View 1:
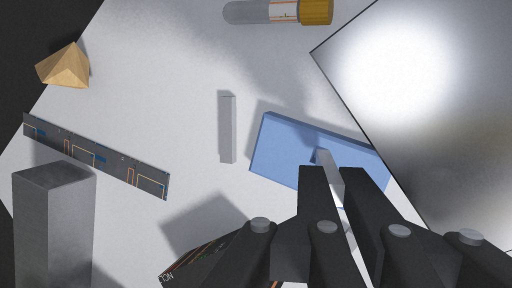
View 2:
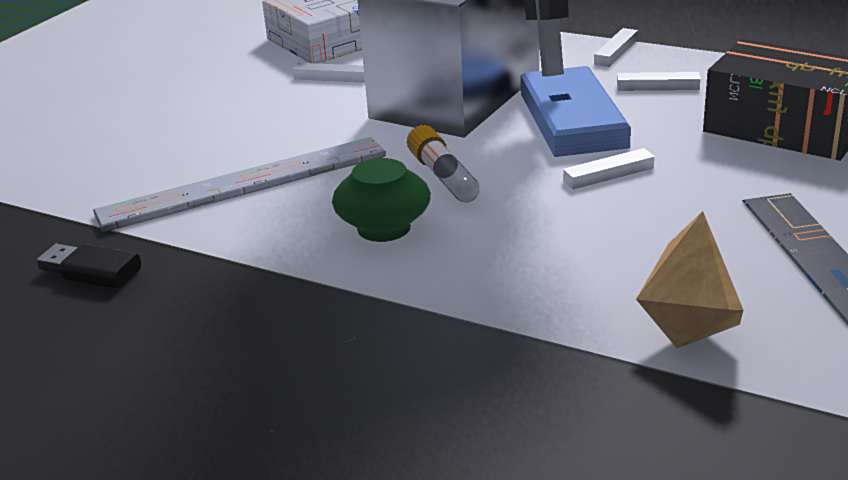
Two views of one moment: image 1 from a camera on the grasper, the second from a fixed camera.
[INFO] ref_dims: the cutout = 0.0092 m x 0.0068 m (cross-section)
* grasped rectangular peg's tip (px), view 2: (552, 75)
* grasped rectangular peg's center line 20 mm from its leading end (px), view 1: (328, 175)
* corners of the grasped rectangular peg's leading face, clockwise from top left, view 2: (541, 76), (558, 73), (564, 74), (547, 76)
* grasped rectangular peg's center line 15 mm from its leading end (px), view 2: (550, 41)

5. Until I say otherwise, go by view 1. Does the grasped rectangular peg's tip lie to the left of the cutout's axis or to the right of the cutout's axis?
right

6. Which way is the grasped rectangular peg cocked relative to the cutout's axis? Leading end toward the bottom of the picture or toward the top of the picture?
up

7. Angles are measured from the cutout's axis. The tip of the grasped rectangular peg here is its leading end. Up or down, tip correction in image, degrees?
Down 4°

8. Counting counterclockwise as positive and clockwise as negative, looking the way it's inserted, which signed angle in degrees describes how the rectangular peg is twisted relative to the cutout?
13°

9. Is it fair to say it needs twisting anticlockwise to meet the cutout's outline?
No
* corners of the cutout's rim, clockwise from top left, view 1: (314, 144), (328, 149), (322, 166), (309, 161)

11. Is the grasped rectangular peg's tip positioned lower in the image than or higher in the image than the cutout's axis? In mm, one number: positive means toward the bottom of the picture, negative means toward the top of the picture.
-1.7

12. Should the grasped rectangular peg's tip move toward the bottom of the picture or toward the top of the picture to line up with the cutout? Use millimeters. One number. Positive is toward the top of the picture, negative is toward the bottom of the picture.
-1.7
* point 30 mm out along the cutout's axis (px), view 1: (302, 173)
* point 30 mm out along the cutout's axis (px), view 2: (560, 33)
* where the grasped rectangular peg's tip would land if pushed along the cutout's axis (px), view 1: (326, 153)
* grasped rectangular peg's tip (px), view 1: (322, 158)

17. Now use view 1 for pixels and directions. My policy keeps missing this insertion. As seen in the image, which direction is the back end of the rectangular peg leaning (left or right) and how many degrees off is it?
Right, 18 degrees

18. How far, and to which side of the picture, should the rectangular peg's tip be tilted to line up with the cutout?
18° to the right
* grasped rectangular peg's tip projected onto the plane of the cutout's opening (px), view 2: (552, 95)
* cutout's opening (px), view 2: (560, 97)
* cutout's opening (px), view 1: (318, 155)
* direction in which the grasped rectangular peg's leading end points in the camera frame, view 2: [0.11, 0.97, 0.22]
